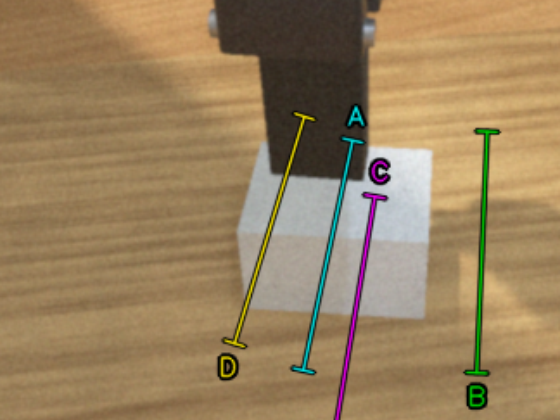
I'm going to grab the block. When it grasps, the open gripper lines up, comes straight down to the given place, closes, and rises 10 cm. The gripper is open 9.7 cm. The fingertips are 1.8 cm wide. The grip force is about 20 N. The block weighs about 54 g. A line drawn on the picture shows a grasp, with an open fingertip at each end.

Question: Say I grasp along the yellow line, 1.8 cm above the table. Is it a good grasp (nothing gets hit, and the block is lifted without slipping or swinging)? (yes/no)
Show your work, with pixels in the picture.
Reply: Open fingertips: [234, 343] and [304, 116]
Way in: clear.
The fingers overlap it by 1.2 cm from their tips.
Width at the pads: 3.9 cm
Once gripped, the pads press on it head-on.
Weight: about 54 g
Center of mass: [340, 228], 2.1 cm horizontally from the middle of where it's gripped
The pads can hold that.
Answer: yes
